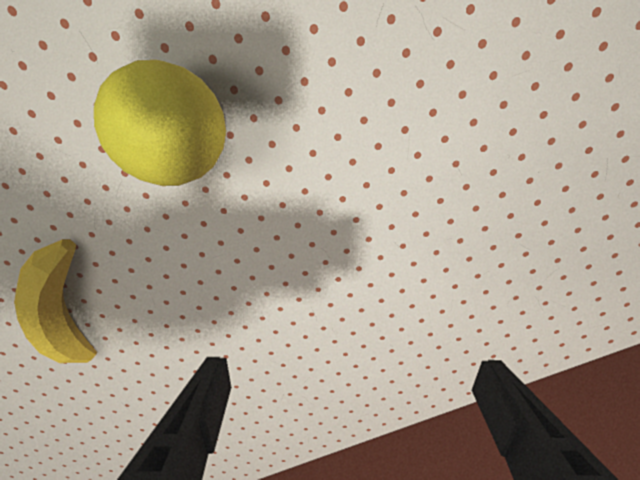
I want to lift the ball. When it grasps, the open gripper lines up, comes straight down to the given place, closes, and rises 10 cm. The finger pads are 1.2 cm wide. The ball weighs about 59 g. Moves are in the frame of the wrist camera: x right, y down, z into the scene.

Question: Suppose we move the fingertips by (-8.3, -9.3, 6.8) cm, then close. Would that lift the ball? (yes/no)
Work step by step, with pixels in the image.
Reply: Open fingertips: (96, 119) and (236, 122)
Their height above the table: 3.0 cm
Way in: clear.
The fingers overlap it by 2.7 cm from their tips.
Width at the pads: 5.6 cm
Once gripped, the pads press on it about 10° from head-on.
Weight: about 59 g
Center of mass: (164, 126), 0.3 cm horizontally from the middle of where it's gripped
The pads can hold that.
Answer: yes

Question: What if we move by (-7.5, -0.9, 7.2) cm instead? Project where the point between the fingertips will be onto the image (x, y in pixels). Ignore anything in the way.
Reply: (186, 295)

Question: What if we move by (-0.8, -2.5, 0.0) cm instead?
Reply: (322, 282)
